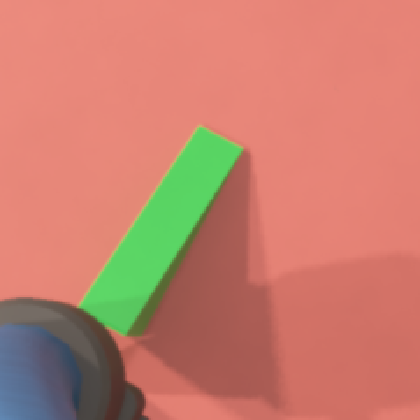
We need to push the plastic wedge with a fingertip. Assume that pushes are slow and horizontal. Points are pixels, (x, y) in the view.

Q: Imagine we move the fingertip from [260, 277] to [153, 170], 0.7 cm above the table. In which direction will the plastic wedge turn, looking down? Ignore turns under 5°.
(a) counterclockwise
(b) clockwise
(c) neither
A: a
